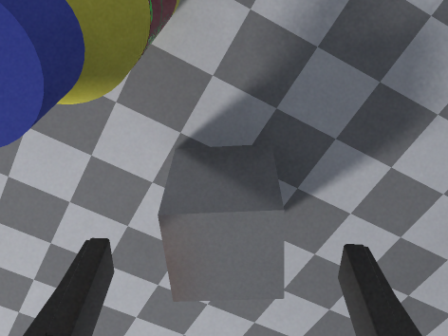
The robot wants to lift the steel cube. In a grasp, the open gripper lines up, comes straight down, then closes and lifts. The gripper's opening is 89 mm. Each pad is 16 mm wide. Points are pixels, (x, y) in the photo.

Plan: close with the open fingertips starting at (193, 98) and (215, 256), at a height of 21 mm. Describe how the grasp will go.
It's held firmly, and lifts cleanly.
